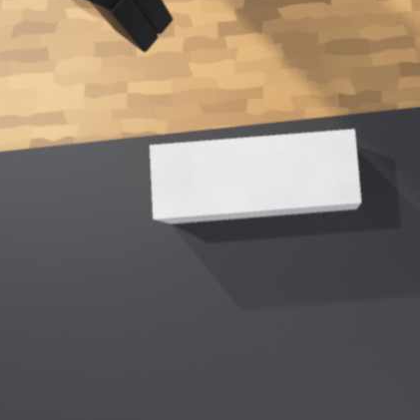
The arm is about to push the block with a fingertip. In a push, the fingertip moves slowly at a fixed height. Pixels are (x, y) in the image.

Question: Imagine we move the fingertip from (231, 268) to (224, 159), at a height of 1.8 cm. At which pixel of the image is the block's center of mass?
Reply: (258, 178)

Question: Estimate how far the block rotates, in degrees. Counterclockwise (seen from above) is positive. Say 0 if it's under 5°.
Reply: -36
